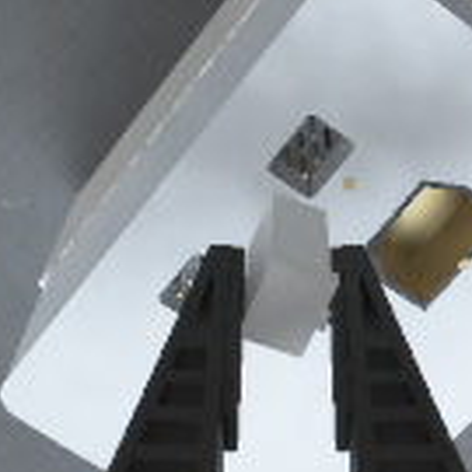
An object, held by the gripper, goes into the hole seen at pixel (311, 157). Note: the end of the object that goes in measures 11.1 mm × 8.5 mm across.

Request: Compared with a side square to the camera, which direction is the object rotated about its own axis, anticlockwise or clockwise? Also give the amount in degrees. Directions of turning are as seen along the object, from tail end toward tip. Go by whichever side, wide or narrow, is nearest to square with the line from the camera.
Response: 22 degrees clockwise

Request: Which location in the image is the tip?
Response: [286, 232]

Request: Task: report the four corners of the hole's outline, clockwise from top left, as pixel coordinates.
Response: [311, 112], [357, 145], [311, 201], [264, 168]

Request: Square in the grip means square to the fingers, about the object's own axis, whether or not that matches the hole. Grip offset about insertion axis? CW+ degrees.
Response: +22°

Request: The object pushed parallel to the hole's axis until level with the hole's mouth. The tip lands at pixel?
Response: [286, 206]

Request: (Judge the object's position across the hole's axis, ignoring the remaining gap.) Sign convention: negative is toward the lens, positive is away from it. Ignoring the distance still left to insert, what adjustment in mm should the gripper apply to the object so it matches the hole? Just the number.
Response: -8.1

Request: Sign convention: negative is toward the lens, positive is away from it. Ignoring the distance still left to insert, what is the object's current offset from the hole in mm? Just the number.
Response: 8.1

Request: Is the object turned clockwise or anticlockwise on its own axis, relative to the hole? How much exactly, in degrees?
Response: 15 degrees anticlockwise

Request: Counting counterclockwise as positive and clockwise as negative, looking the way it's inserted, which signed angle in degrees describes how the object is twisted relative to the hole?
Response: 15°

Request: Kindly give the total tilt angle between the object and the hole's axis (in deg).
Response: 0
